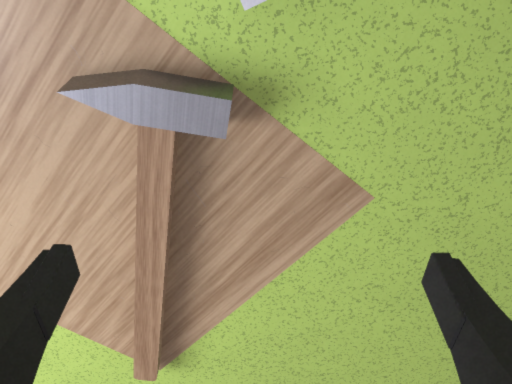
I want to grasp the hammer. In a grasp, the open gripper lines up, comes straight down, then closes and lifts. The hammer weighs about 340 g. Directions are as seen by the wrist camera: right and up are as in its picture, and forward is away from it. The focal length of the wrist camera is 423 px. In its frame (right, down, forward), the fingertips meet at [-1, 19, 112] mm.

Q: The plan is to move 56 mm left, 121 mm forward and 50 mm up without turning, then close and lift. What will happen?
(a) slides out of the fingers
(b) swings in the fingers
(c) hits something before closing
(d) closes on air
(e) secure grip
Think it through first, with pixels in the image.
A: Open fingertips: [68, 132] and [236, 136]
Their height above the table: 20 mm
Way in: clear.
The fingers overlap it by 3 mm from their tips.
They meet a corner or a slope.
That's too steep for friction to hold.
Answer: a
